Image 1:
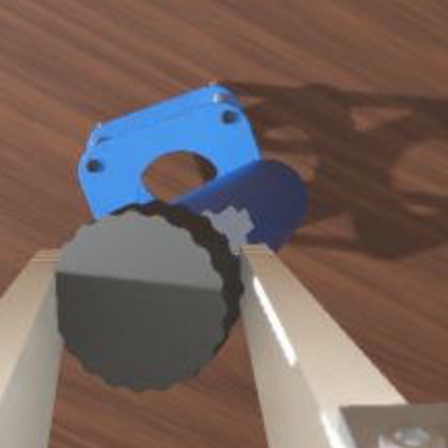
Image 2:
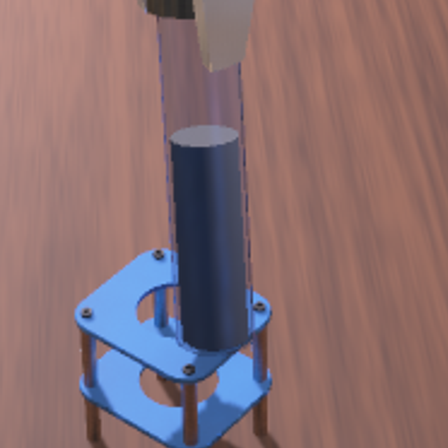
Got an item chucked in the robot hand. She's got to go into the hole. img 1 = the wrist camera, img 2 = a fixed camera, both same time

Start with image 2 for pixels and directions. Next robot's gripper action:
Swing the item's tail end 19 degrees to the near side, pivoting on its tip. Shift the item 12 mm left and 22 mm to the far side. Then push it straight in.

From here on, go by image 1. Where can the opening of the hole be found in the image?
(180, 192)

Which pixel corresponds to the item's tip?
(266, 200)

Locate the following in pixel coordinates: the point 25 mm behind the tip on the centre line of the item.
(250, 213)

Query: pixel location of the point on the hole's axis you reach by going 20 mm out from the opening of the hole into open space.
(182, 212)

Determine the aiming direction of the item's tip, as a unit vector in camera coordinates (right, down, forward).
[0.32, -0.15, 0.93]

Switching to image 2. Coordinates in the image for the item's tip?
(215, 341)

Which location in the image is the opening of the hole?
(176, 309)

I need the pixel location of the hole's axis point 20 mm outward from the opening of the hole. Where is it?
(174, 261)

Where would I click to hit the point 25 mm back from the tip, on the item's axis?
(211, 265)

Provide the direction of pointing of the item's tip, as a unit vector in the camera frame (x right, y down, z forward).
[0.06, 0.98, 0.18]

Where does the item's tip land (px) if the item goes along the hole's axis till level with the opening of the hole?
(216, 356)

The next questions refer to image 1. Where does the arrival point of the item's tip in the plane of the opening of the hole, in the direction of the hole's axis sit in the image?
(264, 194)

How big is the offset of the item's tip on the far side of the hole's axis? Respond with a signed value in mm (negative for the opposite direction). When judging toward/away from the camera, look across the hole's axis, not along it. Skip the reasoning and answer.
7

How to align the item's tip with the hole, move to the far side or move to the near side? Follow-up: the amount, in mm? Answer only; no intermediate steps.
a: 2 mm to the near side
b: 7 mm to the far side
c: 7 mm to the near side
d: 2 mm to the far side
c
